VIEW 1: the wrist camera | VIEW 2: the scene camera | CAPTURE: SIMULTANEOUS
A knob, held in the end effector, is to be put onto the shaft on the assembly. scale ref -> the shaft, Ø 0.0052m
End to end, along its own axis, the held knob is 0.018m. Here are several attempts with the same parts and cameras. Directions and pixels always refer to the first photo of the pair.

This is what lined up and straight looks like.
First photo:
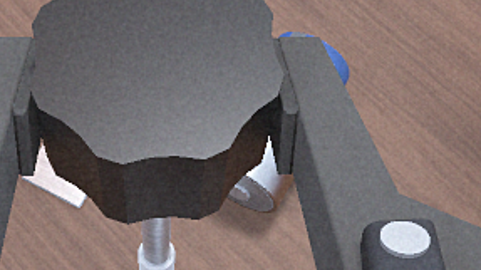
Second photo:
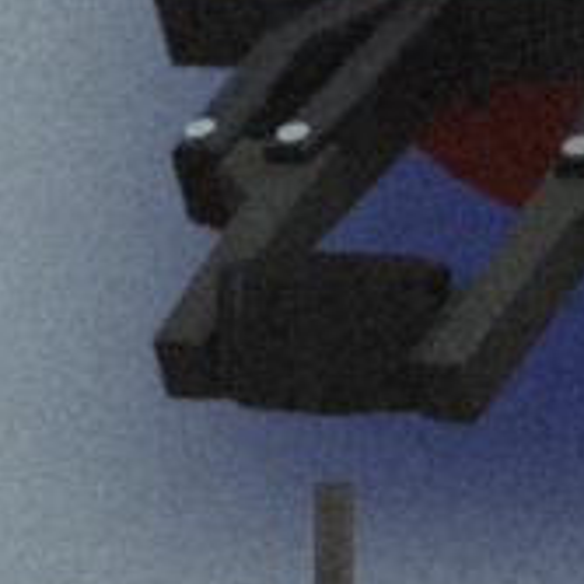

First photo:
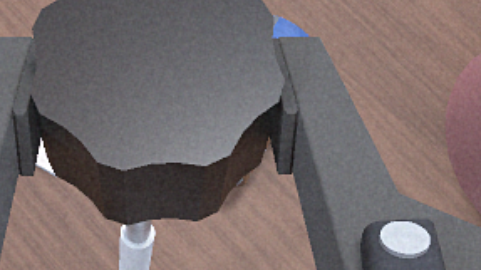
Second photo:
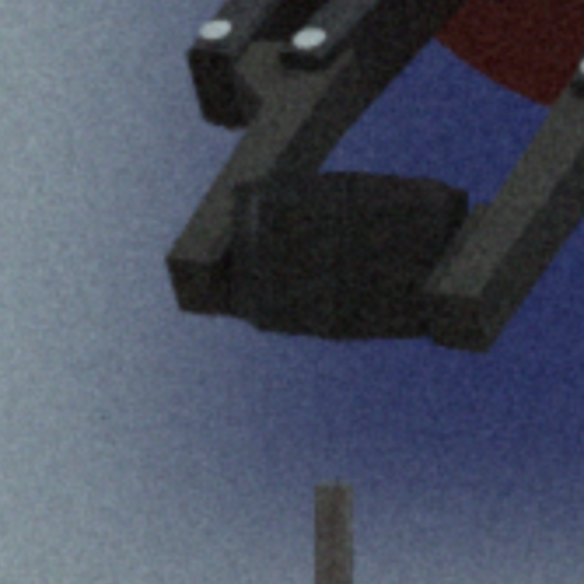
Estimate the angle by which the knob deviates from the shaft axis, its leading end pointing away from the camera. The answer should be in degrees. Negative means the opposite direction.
-1.6
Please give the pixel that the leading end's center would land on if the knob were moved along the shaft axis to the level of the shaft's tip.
(147, 180)

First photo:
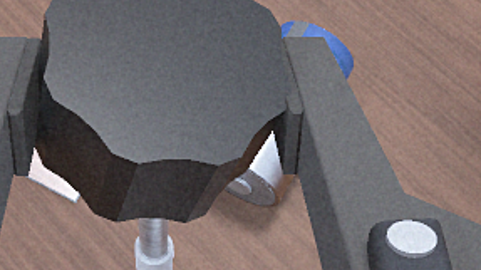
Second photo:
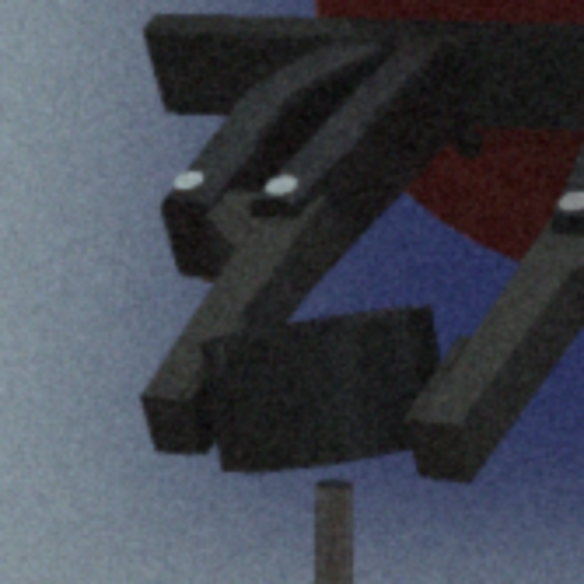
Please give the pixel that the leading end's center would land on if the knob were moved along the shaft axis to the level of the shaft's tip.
(144, 137)

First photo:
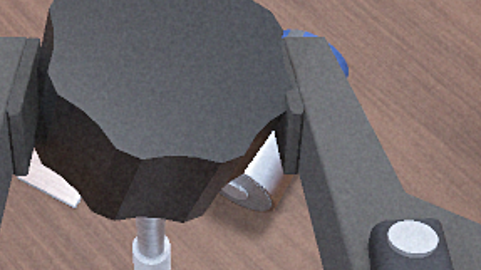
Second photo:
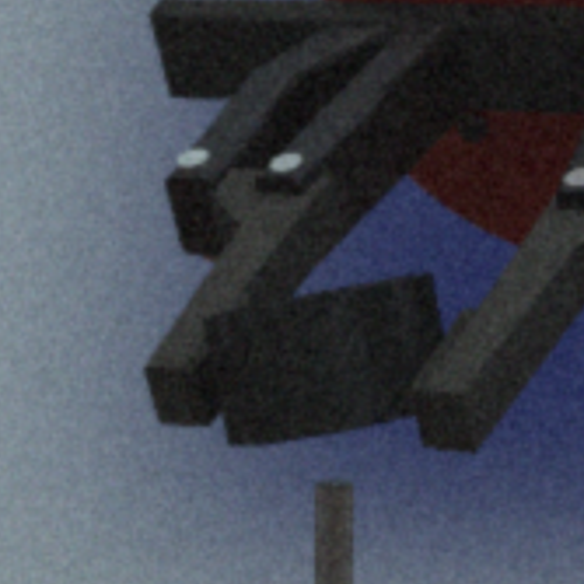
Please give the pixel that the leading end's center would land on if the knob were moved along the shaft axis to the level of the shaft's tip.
(142, 149)

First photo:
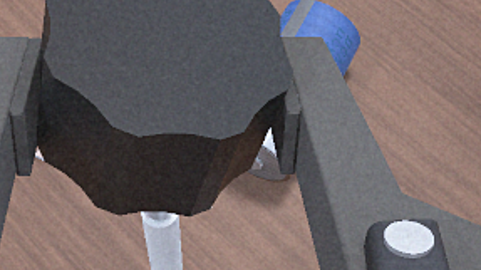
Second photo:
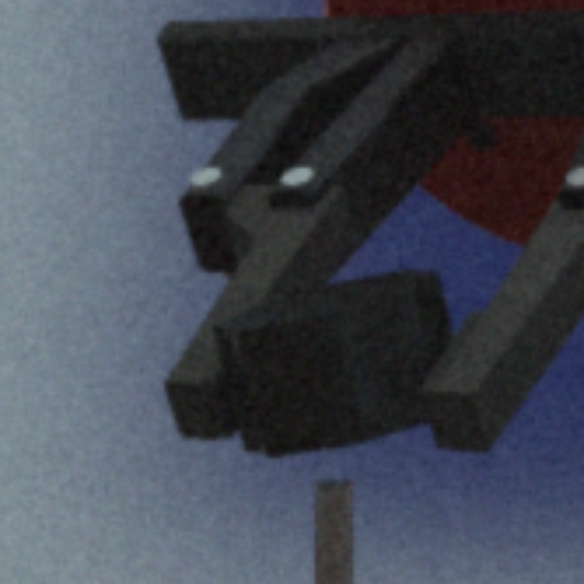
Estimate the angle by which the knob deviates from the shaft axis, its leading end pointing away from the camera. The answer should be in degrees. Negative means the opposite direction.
-5.2
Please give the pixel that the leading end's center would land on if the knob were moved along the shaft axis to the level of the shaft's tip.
(148, 144)

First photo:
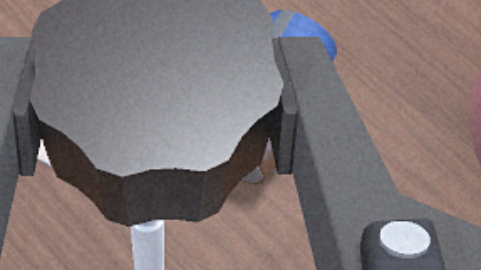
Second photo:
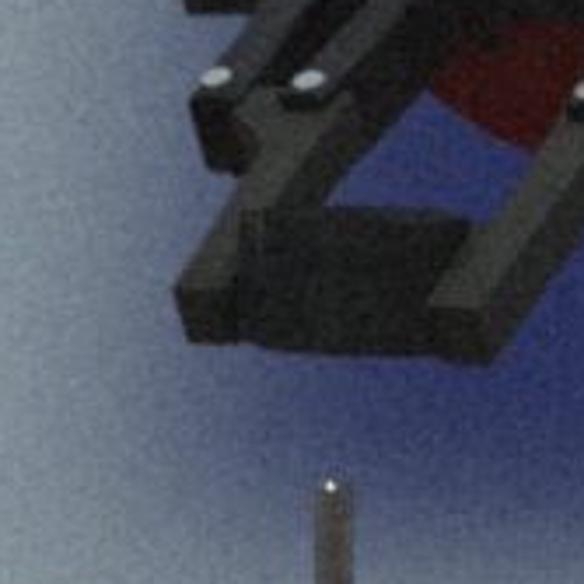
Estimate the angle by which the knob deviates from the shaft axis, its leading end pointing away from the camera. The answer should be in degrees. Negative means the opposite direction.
2.3
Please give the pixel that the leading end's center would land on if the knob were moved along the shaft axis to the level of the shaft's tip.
(156, 175)
